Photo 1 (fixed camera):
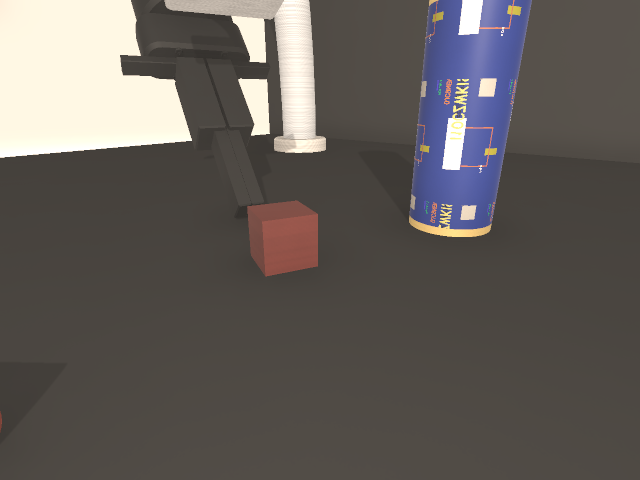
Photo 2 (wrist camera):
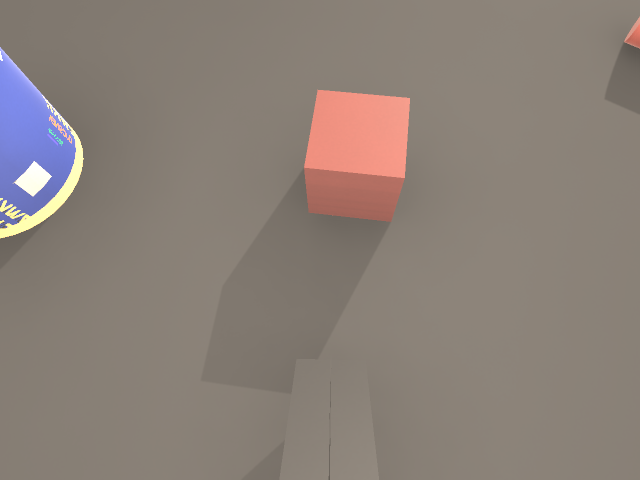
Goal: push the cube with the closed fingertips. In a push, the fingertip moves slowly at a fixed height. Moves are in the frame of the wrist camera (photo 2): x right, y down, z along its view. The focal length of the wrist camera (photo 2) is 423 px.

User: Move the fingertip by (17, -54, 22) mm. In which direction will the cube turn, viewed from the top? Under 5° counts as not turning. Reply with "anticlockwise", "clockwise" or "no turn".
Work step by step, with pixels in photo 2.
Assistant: The push goes from (330, 386) to (382, 192).
In photo 2, it goes mostly up.
The center of mass is at (356, 158). Projected to the push's height, it's at (355, 167).
The push's line passes right of the center of mass.
Pushing up, right of the center of mass, turns it counterclockwise.
Answer: anticlockwise

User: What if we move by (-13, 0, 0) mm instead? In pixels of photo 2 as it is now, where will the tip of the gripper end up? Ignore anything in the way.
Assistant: (283, 386)

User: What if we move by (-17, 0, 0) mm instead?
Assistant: (267, 386)

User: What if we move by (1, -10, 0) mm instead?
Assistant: (334, 350)
